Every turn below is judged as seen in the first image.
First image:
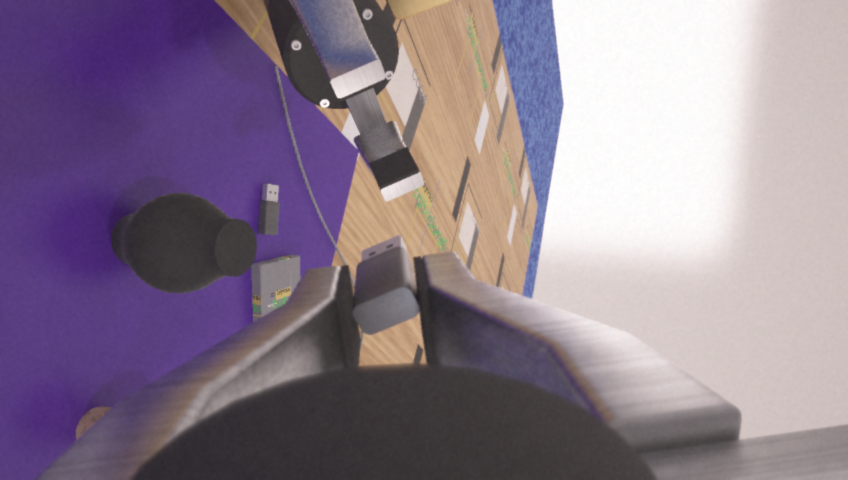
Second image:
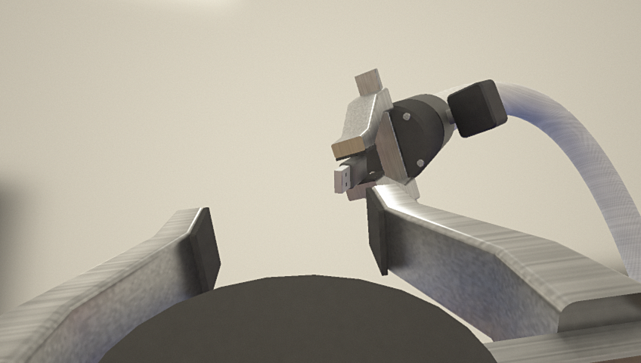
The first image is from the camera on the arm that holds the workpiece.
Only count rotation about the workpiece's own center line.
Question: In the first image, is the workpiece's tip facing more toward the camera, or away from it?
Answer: Away
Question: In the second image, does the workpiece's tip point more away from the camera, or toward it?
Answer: Toward
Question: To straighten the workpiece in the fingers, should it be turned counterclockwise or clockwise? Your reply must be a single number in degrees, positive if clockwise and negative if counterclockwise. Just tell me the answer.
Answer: +17
